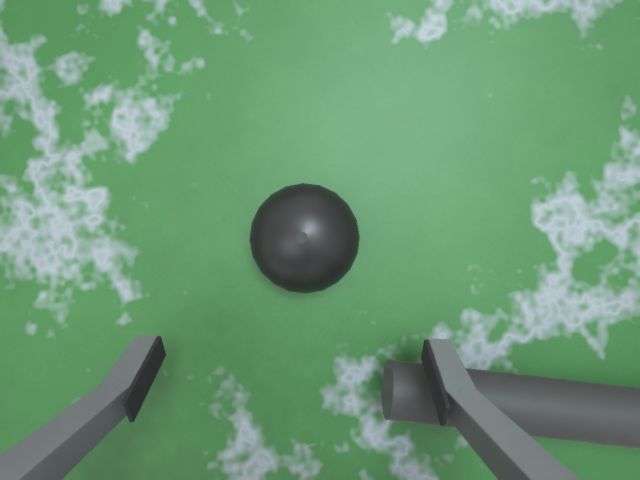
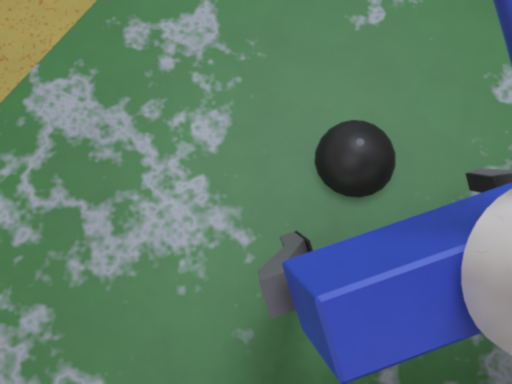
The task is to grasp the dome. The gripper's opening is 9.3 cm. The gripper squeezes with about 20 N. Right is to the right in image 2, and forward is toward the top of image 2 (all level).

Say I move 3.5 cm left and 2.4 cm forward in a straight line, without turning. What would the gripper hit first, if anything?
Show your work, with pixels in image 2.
Path of the gripper's tip: (384, 210) to (314, 167)
Height above the table: 2.1 cm to 2.1 cm
Nothing is in the way.
Answer: Nothing
